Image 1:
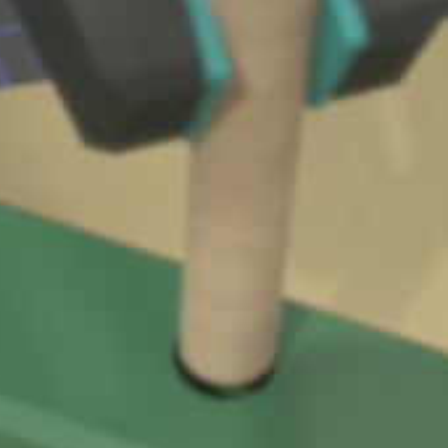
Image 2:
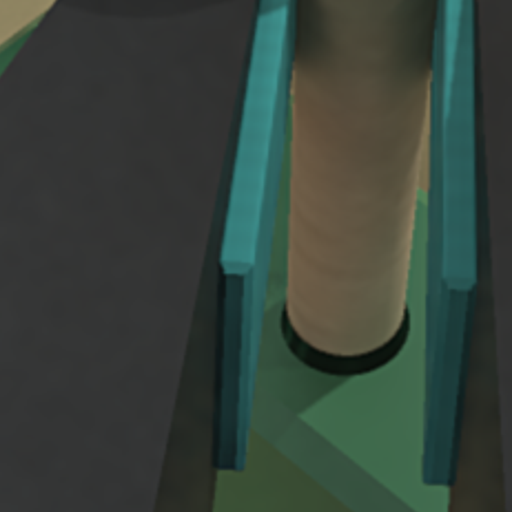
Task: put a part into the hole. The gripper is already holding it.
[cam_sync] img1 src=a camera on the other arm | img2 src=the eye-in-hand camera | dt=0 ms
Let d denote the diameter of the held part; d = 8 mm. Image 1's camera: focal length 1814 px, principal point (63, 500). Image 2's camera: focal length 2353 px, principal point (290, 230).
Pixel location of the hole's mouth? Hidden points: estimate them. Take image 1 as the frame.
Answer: (224, 356)
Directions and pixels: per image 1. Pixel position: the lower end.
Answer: (227, 345)
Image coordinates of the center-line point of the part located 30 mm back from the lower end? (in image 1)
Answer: (250, 80)
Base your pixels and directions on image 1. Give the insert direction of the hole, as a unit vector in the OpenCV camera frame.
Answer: [-0.03, 0.52, 0.86]
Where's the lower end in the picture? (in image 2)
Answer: (345, 304)
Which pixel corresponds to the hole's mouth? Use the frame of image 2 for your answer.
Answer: (345, 321)
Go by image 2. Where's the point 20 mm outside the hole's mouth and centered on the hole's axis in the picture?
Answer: (345, 143)
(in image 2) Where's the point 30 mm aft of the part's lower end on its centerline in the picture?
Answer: (364, 37)
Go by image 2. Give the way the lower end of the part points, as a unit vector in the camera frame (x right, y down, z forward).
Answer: [-0.02, 0.54, 0.84]
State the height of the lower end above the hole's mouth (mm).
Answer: 1.9 mm
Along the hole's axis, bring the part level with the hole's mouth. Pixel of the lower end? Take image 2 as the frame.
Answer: (345, 319)
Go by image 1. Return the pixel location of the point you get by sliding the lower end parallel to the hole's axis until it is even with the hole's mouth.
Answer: (225, 358)
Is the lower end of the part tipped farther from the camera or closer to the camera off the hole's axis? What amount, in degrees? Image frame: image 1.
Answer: closer, 1 deg
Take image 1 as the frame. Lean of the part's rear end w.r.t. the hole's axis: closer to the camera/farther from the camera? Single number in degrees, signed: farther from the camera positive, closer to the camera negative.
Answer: 1
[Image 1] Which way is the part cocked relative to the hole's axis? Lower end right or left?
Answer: right
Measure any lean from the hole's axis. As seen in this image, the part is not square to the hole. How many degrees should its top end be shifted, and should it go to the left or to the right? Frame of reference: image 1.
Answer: 3 degrees, to the right
